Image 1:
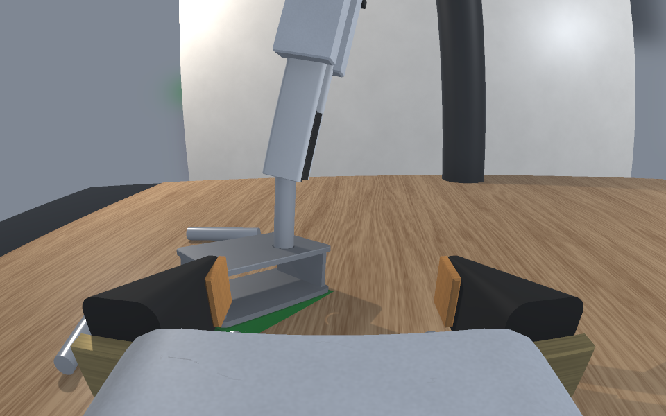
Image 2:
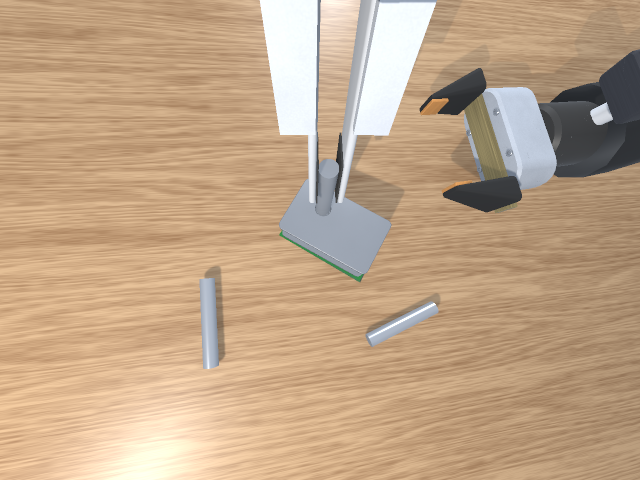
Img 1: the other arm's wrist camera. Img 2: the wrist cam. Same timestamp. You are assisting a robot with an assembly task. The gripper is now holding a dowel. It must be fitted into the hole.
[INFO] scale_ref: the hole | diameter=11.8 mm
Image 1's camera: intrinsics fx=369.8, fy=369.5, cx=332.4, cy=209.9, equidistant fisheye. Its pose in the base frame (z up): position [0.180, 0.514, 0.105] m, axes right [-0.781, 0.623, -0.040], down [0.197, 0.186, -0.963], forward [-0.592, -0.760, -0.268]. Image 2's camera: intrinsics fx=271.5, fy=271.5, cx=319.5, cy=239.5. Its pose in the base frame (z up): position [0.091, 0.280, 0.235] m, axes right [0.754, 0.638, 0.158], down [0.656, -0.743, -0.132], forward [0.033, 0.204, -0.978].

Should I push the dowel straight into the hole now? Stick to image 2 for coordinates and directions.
Yes. It's lined up and straight, so push it straight in.
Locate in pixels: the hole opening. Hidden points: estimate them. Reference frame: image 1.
(283, 246)
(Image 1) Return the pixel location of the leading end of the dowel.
(283, 245)
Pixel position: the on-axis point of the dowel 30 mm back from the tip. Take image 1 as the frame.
(285, 192)
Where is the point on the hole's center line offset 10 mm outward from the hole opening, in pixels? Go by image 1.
(283, 228)
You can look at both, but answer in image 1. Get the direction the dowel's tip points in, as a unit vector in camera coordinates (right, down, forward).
[-0.06, 0.99, 0.16]
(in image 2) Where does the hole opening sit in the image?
(323, 208)
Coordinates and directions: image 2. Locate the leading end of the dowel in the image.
(323, 208)
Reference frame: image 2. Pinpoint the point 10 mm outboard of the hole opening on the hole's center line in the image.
(323, 204)
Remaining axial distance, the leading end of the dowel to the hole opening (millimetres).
0 mm
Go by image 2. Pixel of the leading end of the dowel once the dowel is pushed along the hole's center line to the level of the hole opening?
(323, 208)
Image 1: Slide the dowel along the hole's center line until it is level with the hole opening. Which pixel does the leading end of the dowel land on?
(283, 246)
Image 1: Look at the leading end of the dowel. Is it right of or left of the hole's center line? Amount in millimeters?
0 mm
